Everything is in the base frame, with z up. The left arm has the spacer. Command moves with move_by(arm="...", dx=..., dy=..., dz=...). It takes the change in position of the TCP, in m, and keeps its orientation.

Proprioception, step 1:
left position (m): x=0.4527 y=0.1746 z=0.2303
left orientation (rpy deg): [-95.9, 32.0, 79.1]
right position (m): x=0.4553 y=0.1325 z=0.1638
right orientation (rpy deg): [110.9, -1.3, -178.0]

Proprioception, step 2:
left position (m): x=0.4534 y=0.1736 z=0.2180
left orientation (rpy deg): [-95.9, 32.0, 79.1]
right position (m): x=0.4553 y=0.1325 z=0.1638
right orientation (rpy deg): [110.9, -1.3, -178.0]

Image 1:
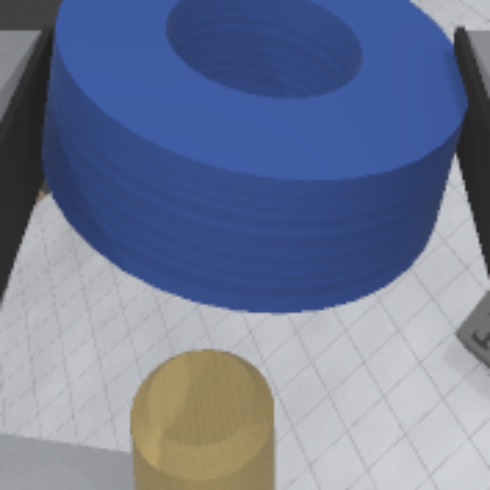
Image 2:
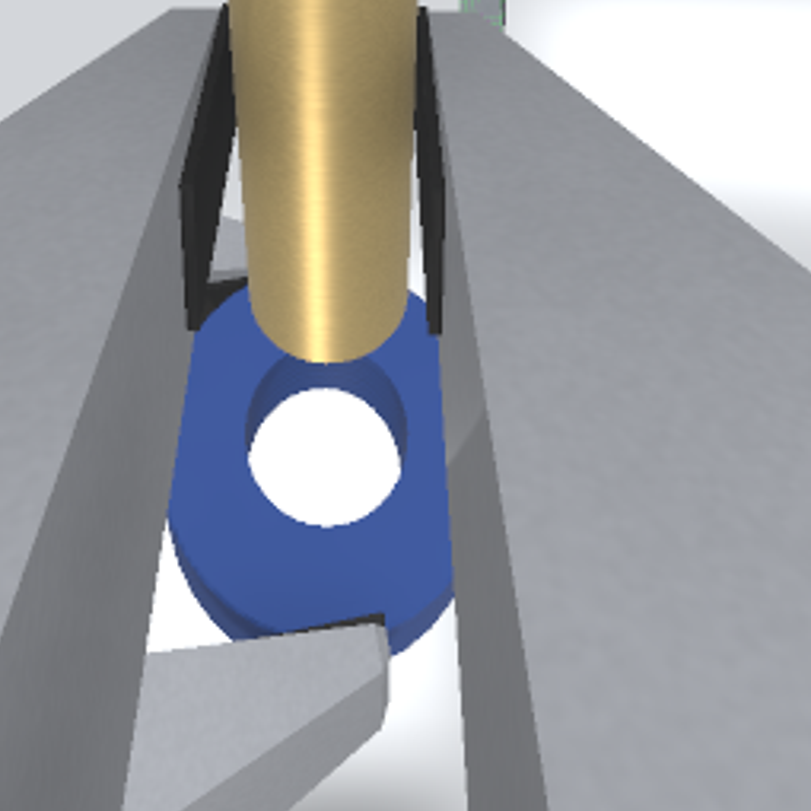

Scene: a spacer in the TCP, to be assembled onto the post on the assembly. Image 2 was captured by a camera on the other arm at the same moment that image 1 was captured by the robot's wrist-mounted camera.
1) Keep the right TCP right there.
move_by(arm="right", dx=0.0000, dy=0.0000, dz=0.0000)
